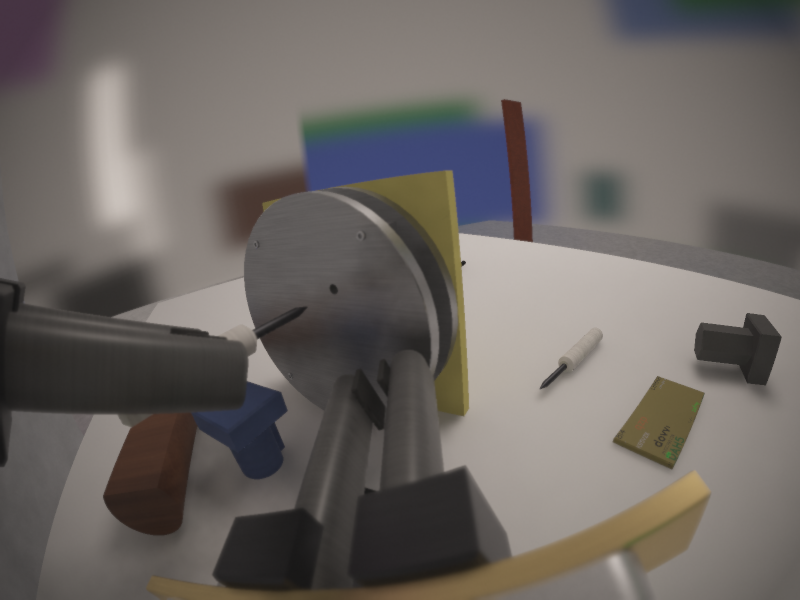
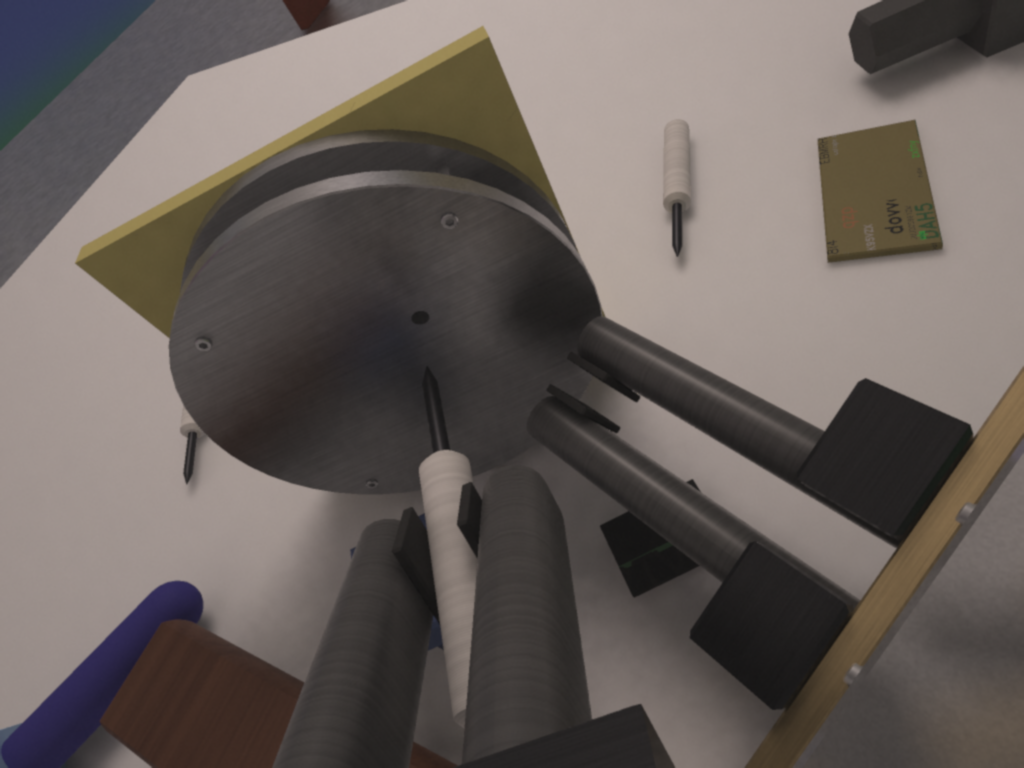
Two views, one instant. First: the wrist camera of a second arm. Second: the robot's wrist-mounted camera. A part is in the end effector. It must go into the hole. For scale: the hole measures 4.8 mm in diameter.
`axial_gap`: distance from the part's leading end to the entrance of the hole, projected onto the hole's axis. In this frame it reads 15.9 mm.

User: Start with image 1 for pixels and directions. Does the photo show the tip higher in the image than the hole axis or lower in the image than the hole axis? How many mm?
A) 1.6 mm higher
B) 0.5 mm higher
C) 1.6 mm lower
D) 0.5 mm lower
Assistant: C
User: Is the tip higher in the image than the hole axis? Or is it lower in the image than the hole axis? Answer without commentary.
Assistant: Lower
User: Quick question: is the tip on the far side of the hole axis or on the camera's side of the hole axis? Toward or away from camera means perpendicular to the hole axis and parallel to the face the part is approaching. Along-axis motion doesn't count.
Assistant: Far side
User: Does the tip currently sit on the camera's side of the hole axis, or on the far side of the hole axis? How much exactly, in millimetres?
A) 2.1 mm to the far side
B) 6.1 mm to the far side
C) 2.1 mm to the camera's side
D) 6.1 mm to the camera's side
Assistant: A
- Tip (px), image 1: [307, 306]
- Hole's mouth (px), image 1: [333, 289]
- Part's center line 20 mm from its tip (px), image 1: [270, 326]
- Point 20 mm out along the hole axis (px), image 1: [301, 305]
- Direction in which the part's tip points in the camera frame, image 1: [0.49, -0.36, 0.80]
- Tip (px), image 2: [427, 366]
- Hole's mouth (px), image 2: [420, 317]
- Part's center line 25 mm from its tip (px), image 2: [440, 444]
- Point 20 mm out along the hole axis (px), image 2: [429, 371]
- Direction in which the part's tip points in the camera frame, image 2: [-0.21, -0.72, 0.66]
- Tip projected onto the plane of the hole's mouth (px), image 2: [419, 325]
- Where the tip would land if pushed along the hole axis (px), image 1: [332, 293]
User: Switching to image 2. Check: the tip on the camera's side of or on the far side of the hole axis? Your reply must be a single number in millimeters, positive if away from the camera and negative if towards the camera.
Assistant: 2.6
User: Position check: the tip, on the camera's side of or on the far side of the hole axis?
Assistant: Far side
